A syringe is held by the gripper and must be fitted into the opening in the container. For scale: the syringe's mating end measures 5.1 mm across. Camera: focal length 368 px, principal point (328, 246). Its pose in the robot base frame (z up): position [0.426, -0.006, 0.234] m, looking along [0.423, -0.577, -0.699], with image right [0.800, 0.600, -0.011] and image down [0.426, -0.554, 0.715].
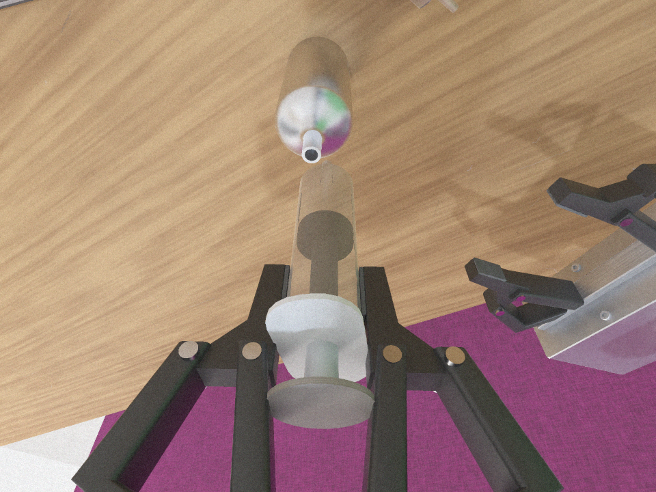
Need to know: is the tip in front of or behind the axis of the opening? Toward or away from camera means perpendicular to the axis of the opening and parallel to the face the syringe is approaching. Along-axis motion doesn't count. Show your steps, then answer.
Tip at (327, 164), opening at (311, 155)
Gap along the axis ≈ 5.1 mm
Pushed straight in, it lands at (327, 157)
Its miss has a component of 1.8 px away from the viewer
Scale that way ≈ 2.01 px/mm
Offset = 1.8 / 2.01 = 0.9 mm
Answer: behind
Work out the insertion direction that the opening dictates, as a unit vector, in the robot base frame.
[0.00, 0.00, -1.00]
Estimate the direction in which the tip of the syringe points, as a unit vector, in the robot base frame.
[0.01, -0.01, -1.00]
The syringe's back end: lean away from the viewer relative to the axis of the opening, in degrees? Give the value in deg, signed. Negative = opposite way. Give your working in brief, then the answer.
Tip at (327, 164)
50 mm back along its center line: (324, 246)
If it were straight, that would be at (325, 249)
The difference has a component of 2.1 px toward the viewer
At about 2.11 px/mm, that's 2.1 / 2.11 = 1.0 mm
Its back end leans asin(1.0 / 50) = 1° that way, so its tip points away from the viewer
Answer: -1
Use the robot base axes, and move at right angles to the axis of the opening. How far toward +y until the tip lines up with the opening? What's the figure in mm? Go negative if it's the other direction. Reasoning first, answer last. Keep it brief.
Move to the right ≈ -7.0 mm, along [0.83, 0.55, 0.00]
Move away from the viewer ≈ -0.9 mm, along [0.55, -0.83, 0.00]
y: -7.0 × 0.55 + -0.9 × -0.83 = -3.1 mm
Answer: -3.1
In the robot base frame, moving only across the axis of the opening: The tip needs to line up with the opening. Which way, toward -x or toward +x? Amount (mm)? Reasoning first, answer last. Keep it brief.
Move to the right ≈ -7.0 mm, along [0.83, 0.55, 0.00]
Move away from the viewer ≈ -0.9 mm, along [0.55, -0.83, 0.00]
x: -7.0 × 0.83 + -0.9 × 0.55 = -6.3 mm
Answer: 6.3 mm -x
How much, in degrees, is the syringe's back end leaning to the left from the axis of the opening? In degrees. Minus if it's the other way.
0
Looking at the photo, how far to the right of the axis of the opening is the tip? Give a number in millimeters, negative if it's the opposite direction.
7.0
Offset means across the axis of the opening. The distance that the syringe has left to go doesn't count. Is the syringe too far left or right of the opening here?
right
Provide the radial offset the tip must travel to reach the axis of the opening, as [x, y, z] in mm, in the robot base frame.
[-6.3, -3.1, 0.0]
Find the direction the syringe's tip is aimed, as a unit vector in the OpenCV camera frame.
[0.01, -0.70, 0.71]
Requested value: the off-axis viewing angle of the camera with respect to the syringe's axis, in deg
32
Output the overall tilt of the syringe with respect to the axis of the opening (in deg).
1
